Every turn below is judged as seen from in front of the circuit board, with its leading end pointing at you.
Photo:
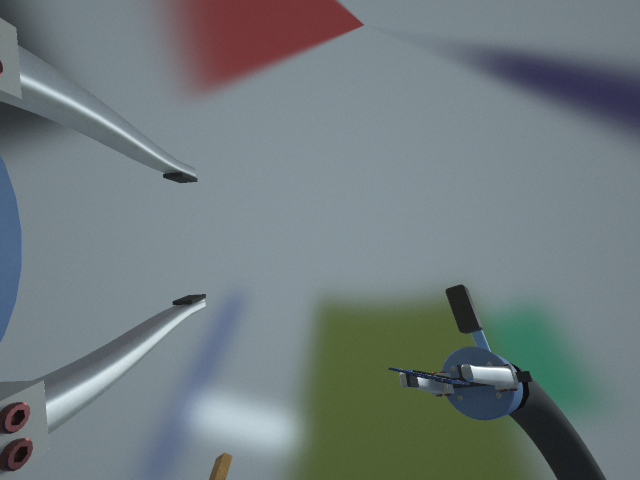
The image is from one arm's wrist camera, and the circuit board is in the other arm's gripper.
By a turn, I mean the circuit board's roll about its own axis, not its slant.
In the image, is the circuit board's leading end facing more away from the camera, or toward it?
toward

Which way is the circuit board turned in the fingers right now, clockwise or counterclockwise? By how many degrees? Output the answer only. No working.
clockwise, 16.9 degrees

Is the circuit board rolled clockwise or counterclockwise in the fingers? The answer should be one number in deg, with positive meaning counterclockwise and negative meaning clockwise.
-16.9
